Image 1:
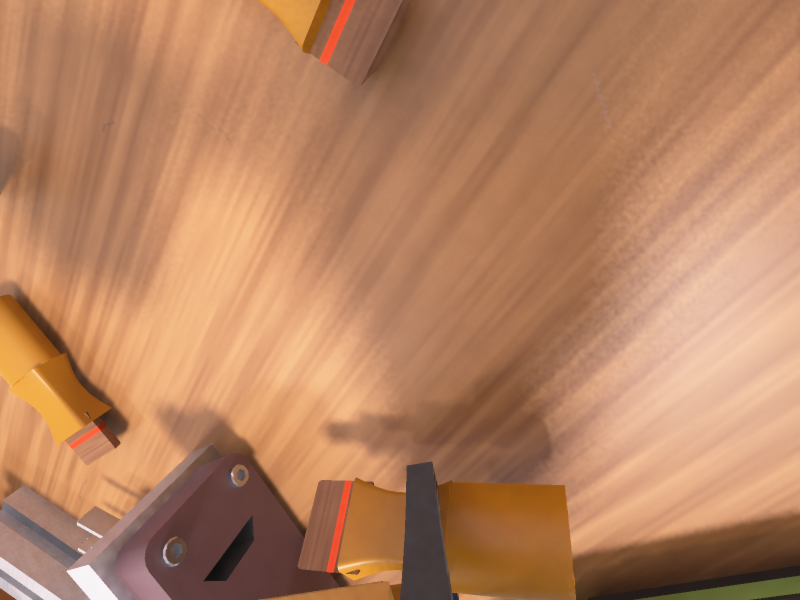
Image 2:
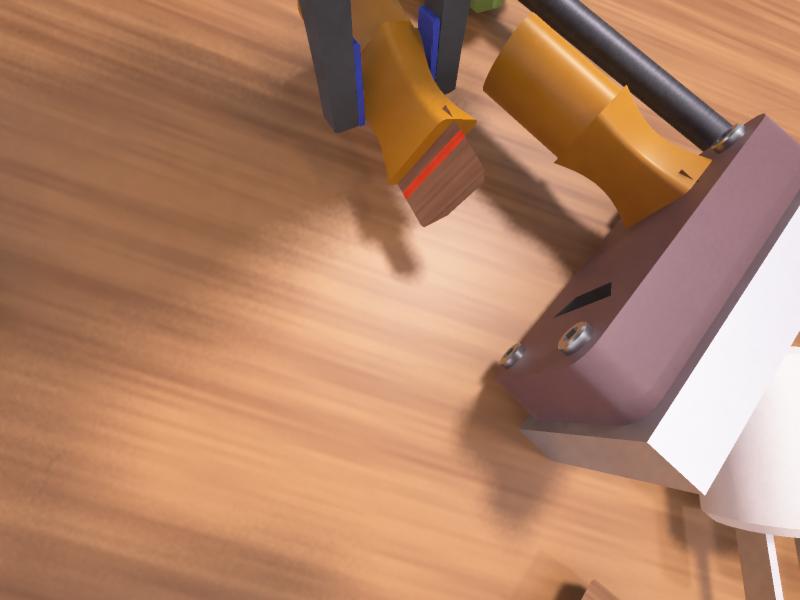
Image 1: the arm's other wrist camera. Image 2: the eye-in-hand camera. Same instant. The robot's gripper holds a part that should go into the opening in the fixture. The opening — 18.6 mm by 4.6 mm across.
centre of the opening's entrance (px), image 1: (235, 552)
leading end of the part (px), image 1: (312, 524)
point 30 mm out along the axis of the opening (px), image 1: (328, 530)
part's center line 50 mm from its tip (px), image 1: (563, 541)
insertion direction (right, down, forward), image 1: [-0.81, 0.40, 0.43]
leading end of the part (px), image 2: (458, 200)
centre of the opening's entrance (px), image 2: (585, 299)
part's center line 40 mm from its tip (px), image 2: (355, 24)
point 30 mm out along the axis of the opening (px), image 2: (458, 183)
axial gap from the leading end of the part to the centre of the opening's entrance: 27.8 mm
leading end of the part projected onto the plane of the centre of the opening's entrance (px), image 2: (578, 310)
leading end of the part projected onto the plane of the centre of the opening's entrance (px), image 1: (226, 545)
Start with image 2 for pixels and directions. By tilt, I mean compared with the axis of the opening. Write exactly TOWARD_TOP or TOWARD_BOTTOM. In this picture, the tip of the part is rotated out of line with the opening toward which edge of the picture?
TOWARD_BOTTOM
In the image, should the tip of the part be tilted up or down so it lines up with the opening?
up
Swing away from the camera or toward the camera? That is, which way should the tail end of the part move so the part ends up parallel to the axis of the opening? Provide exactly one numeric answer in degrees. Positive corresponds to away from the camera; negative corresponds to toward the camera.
-12
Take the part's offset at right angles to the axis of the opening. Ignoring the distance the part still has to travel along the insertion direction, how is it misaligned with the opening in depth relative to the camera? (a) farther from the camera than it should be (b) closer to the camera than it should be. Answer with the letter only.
b
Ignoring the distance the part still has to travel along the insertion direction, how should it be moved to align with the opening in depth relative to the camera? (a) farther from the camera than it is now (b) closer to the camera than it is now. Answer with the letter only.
a
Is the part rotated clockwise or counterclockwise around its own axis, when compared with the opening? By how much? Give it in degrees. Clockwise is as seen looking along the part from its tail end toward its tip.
counterclockwise, 29°
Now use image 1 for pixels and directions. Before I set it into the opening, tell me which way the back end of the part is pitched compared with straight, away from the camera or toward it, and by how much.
Away from the camera by 14°
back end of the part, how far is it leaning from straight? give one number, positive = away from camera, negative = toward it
+14°
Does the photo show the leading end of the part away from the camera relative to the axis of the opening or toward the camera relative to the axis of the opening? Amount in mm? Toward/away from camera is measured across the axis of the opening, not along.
toward, 2.3 mm
